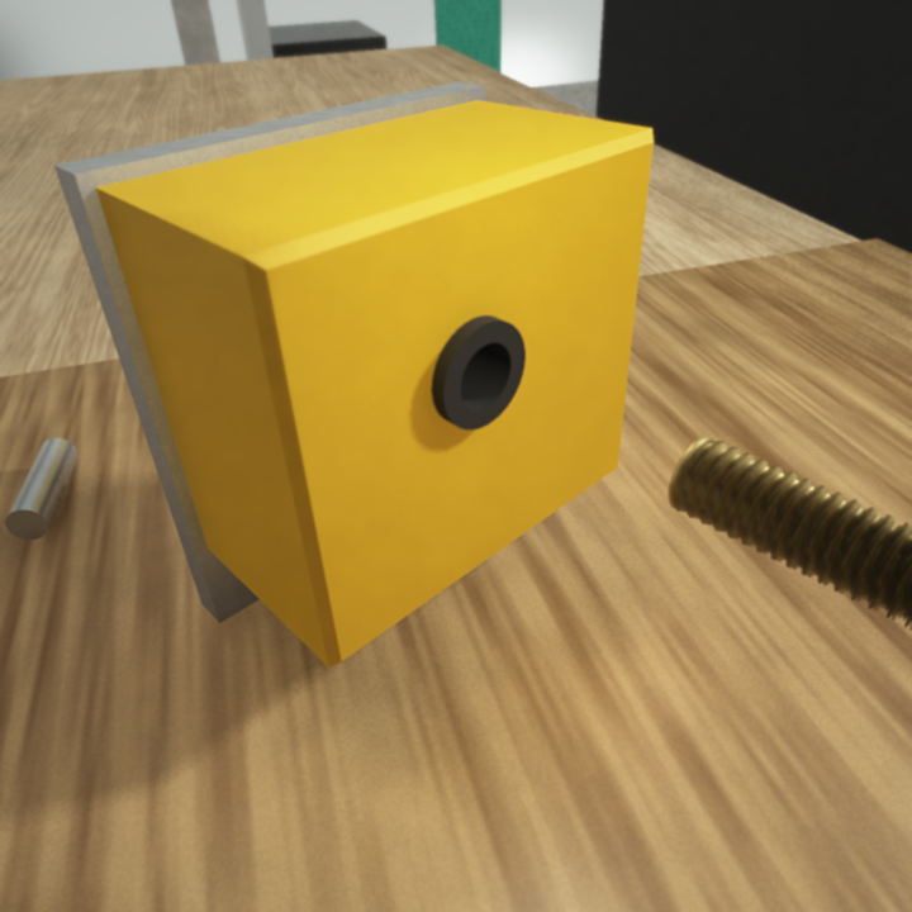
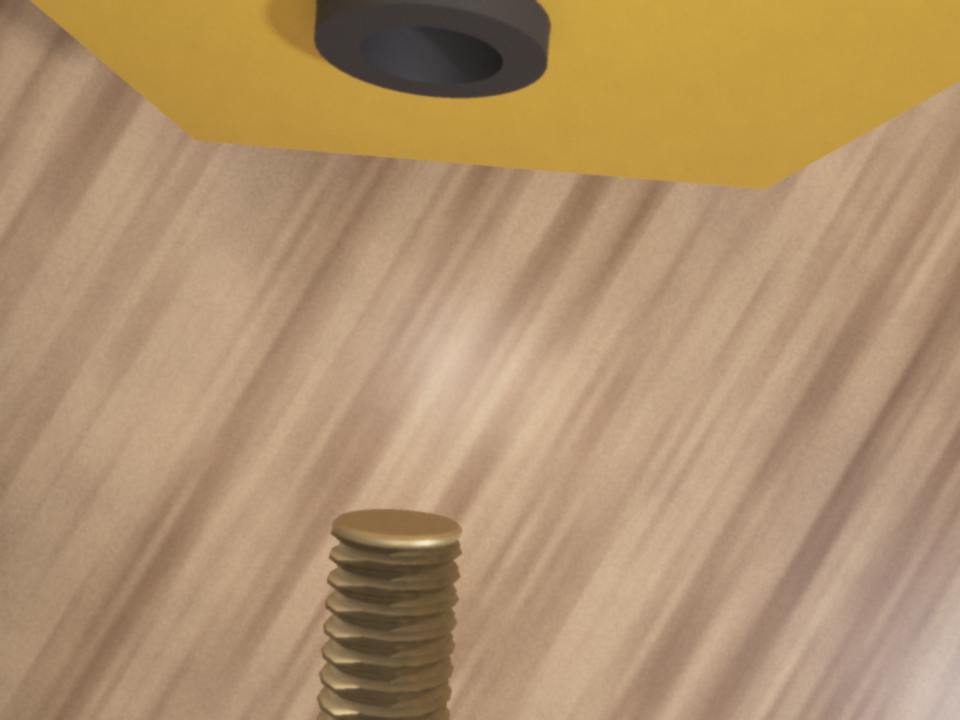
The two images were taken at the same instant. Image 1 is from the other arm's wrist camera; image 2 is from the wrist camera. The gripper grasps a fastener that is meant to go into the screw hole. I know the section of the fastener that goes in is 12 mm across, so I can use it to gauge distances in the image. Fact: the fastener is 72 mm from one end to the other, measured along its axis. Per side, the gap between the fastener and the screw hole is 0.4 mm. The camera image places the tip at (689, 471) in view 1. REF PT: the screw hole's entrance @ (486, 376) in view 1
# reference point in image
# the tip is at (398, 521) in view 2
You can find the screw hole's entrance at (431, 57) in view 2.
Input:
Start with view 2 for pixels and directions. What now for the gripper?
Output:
It's lined up and straight, so push it straight in.
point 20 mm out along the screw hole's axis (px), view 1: (573, 418)
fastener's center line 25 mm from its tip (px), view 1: (864, 554)
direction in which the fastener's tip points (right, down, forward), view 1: [-0.69, -0.40, 0.61]
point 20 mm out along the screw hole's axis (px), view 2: (414, 280)
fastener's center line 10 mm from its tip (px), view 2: (389, 633)
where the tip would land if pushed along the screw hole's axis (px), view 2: (433, 57)
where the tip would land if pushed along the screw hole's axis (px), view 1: (487, 375)
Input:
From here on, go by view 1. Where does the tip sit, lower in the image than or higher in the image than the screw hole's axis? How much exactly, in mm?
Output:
0 mm
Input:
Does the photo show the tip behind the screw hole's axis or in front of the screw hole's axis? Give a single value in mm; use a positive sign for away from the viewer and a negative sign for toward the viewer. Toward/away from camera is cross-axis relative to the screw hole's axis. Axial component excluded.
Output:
0
